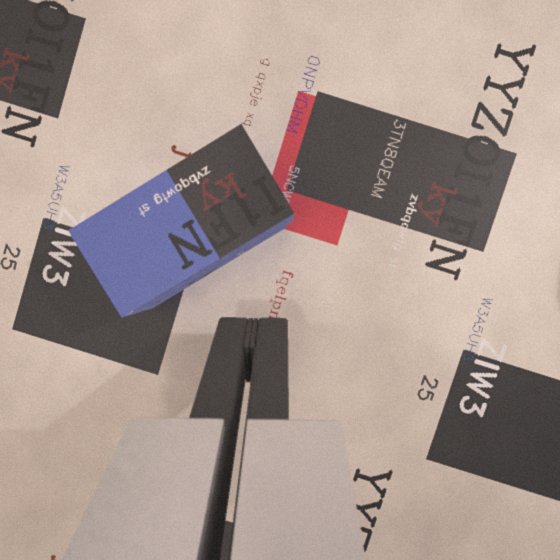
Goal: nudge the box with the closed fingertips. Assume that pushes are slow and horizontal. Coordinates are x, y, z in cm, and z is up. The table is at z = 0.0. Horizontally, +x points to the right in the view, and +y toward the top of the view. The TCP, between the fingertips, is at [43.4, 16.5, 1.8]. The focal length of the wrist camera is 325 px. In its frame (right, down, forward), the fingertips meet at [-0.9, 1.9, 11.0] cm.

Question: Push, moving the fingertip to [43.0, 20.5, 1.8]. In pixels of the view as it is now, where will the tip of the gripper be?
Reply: [242, 216]

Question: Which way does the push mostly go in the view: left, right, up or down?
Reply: up

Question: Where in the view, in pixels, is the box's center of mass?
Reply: [191, 226]

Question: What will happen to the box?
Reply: It slides, and turns counterclockwise by about 30° (seen from above).
